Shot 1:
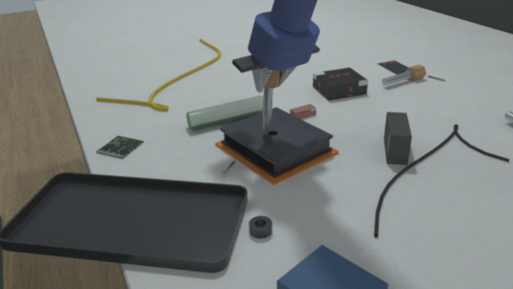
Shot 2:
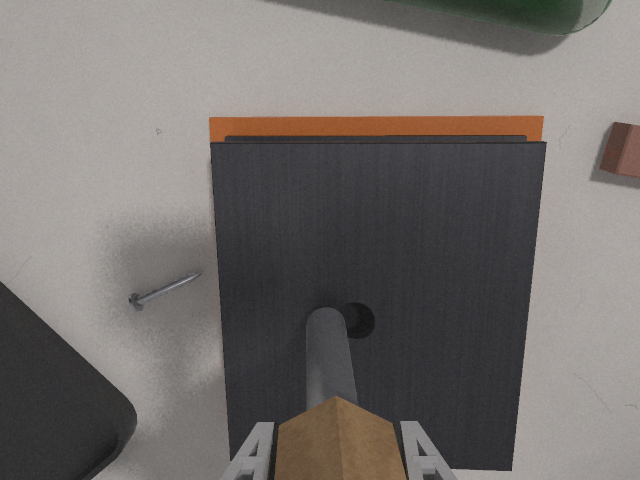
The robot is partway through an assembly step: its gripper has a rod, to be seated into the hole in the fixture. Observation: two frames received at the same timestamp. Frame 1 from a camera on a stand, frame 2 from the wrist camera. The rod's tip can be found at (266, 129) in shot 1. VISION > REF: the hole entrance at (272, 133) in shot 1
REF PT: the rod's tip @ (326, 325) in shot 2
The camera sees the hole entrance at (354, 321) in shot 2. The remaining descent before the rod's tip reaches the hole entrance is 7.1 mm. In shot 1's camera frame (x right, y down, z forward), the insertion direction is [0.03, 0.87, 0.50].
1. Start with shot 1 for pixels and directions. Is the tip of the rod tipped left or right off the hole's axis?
left
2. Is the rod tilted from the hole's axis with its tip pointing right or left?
left
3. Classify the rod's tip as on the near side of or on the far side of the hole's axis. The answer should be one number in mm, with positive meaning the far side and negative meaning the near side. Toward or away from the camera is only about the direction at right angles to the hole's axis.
-4
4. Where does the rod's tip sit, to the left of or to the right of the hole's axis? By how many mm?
left, 8 mm
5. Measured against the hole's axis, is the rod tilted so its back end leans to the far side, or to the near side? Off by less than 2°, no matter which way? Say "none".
far side
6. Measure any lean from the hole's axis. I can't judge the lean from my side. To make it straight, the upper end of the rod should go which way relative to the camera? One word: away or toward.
toward
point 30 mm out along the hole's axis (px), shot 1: (272, 111)
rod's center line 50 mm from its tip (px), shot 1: (268, 92)
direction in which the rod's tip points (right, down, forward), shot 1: [-0.04, 0.89, 0.45]
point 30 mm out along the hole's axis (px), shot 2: (354, 369)
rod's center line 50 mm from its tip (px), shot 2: (333, 423)
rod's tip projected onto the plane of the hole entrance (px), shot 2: (327, 315)
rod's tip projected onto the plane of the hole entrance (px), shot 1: (266, 134)
